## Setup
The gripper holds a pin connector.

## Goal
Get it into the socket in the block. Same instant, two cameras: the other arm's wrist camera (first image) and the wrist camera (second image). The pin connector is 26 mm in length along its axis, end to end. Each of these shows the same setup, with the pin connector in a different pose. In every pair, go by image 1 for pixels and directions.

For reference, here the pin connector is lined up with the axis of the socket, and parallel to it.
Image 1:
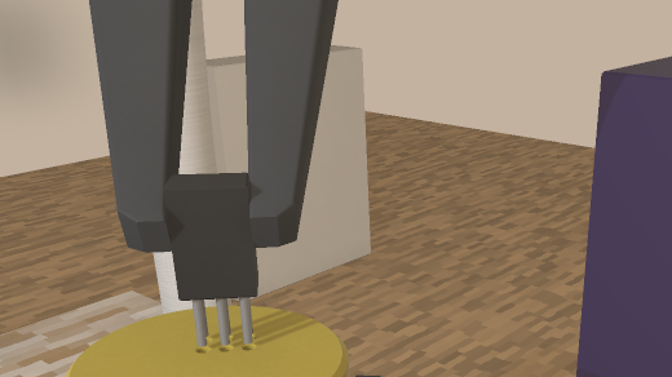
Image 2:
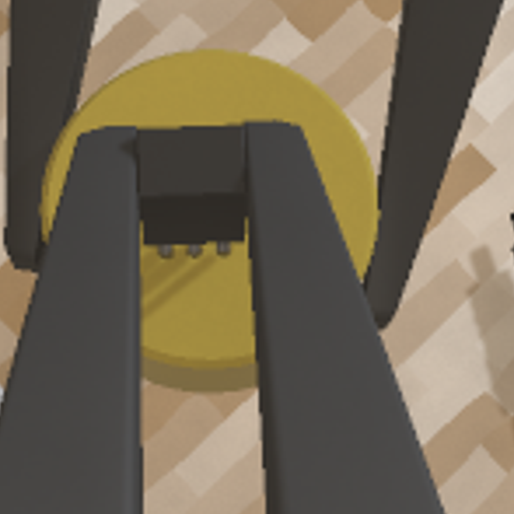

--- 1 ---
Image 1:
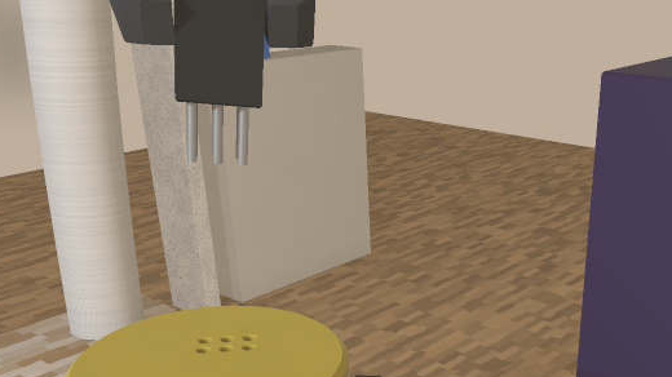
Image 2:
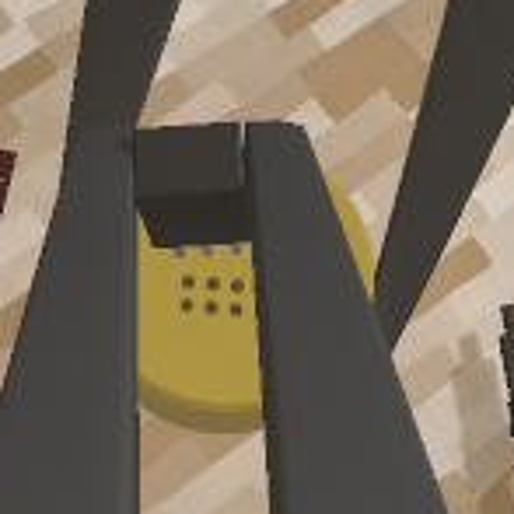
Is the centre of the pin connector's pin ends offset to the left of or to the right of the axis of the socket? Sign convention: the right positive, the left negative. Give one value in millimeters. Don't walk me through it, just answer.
1.6
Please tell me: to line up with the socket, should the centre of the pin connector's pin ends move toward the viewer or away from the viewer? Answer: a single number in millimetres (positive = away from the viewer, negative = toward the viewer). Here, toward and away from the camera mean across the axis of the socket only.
-1.6
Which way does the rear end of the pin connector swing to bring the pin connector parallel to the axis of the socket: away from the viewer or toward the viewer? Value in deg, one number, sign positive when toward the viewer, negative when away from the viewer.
0
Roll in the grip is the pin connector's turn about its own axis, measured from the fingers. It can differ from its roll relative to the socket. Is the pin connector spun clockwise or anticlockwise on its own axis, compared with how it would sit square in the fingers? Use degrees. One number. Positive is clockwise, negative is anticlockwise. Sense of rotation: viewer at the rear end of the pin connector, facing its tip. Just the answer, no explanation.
0
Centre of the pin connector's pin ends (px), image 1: [216, 159]

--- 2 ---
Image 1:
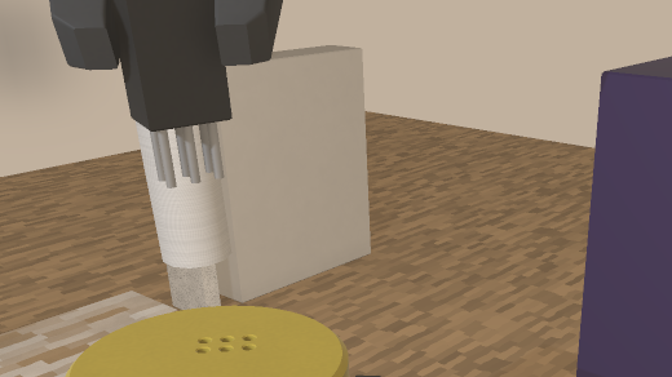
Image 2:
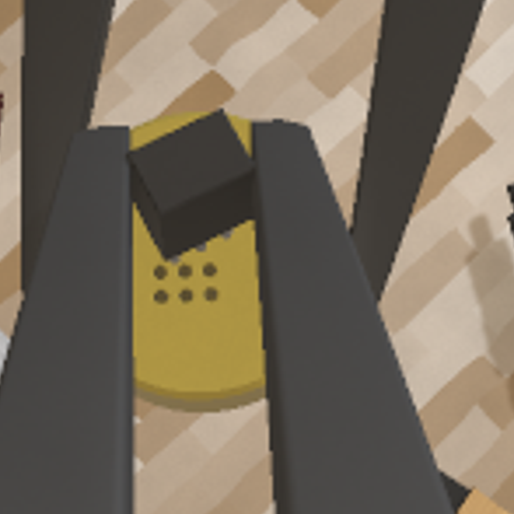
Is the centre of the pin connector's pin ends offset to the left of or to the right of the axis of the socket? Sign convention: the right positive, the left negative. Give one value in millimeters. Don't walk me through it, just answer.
-2.2
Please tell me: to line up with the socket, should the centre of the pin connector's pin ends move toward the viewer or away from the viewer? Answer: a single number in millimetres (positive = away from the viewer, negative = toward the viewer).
0.1
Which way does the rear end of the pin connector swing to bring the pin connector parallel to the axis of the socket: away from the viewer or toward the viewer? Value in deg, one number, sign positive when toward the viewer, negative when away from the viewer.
-3
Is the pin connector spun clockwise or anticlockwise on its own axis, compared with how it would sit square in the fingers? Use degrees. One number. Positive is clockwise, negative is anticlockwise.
-25
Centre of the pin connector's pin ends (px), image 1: [191, 178]

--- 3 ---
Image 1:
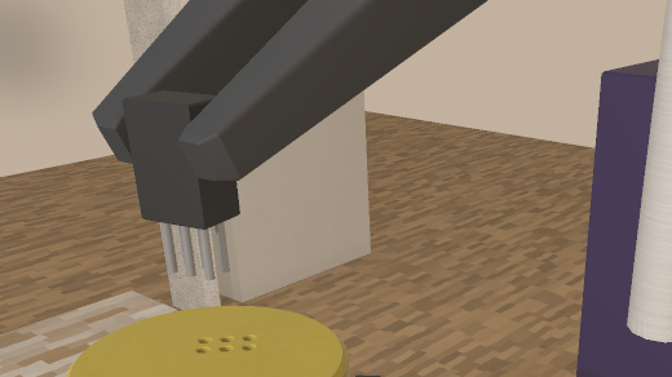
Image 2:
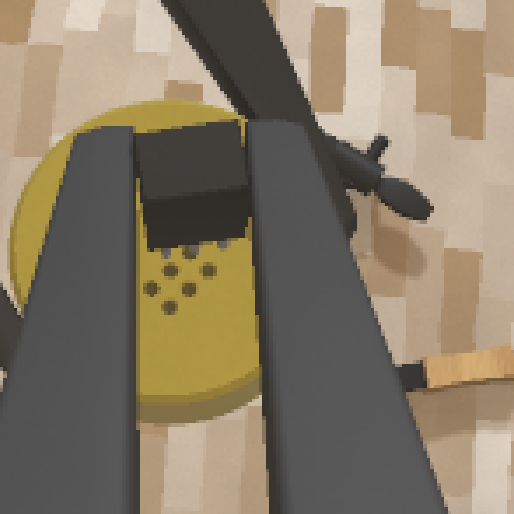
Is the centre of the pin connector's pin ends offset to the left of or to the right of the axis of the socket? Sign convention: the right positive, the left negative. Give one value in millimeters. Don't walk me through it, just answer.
-2.8
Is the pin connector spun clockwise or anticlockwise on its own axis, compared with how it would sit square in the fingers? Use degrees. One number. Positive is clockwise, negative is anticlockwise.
-7
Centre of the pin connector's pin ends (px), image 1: [199, 271]
